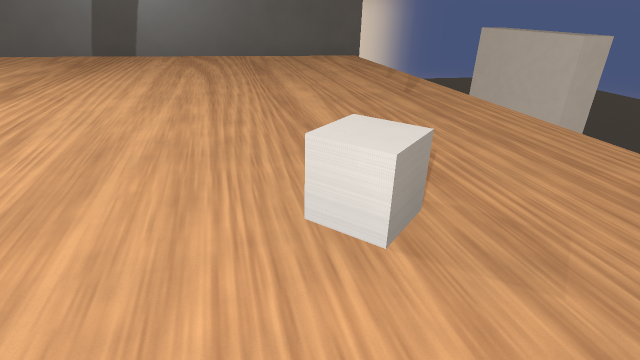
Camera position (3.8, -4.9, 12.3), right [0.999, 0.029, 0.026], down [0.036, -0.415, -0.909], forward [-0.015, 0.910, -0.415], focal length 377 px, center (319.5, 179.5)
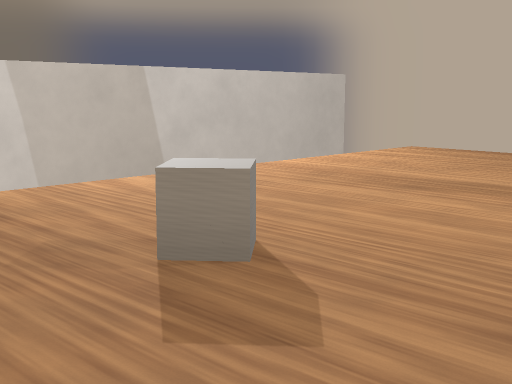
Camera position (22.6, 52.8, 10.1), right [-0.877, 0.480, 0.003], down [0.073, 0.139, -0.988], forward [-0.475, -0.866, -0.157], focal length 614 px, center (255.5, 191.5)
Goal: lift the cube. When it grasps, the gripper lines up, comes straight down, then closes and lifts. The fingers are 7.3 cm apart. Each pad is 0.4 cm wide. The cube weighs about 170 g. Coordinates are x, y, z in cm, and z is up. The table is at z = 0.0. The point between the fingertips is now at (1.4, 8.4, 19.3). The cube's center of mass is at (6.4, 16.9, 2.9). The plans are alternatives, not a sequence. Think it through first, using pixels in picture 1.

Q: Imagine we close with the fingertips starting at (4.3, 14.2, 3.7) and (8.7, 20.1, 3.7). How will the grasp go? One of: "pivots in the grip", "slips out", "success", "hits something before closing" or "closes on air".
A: Open fingertips: (335, 178) and (398, 146)
Their height above the table: 3.7 cm
Way in: clear.
The fingers overlap it by 2.0 cm from their tips.
Width at the pads: 5.7 cm
Once gripped, the pads press on it about 5° from head-on.
Weight: about 170 g
Center of mass: (367, 174), 0.1 cm horizontally from the middle of where it's gripped
The pads can hold that.
Answer: success

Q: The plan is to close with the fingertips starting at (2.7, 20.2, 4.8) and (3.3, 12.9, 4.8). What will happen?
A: Open fingertips: (312, 128) and (317, 169)
Their height above the table: 4.8 cm
Way in: clear.
The fingers overlap it by 0.9 cm from their tips.
They meet a corner or a slope.
That's too steep for friction to hold.
Answer: It slips out as the fingers close.

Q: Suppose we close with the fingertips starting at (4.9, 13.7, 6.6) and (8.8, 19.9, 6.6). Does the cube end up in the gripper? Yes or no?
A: Open fingertips: (349, 131) and (404, 105)
Their height above the table: 6.6 cm
Way in: clear.
Between the pads: nothing. They close 0.9 cm short of it.
Answer: No

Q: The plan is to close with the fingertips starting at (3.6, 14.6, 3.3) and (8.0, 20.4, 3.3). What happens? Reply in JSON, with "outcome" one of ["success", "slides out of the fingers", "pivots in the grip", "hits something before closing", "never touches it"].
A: Open fingertips: (322, 182) and (386, 150)
Their height above the table: 3.3 cm
Way in: clear.
The fingers overlap it by 2.4 cm from their tips.
Width at the pads: 5.7 cm
Once gripped, the pads press on it about 5° from head-on.
Weight: about 170 g
Center of mass: (367, 174), 0.8 cm horizontally from the middle of where it's gripped
The pads can hold that.
Answer: {"outcome": "success"}
